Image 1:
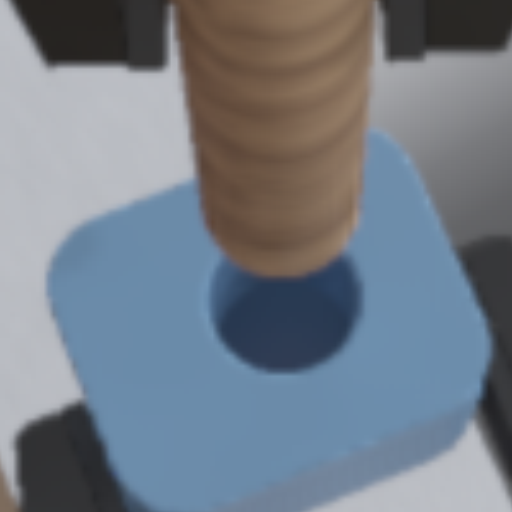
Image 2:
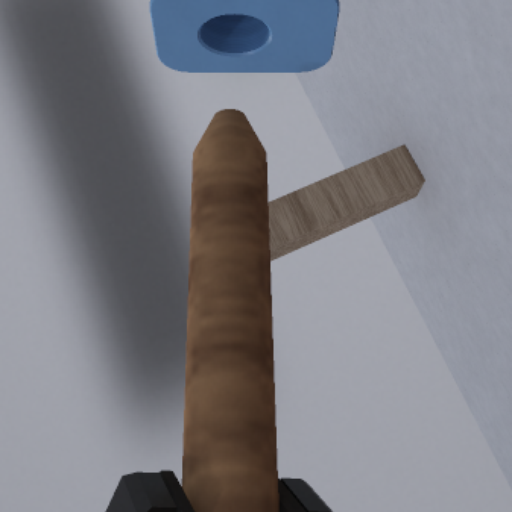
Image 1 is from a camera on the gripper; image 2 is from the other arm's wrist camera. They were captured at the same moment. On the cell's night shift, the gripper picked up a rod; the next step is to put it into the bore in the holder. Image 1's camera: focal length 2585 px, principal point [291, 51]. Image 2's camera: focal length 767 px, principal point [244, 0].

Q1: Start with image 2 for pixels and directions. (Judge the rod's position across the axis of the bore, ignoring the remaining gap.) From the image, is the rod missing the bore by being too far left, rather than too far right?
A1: Yes
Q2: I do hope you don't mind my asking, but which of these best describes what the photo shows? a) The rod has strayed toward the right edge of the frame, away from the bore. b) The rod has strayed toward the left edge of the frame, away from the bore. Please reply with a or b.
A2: b
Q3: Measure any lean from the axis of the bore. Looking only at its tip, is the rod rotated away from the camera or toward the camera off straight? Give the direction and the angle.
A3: Away from the camera, 1.9°
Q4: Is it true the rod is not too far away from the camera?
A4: No
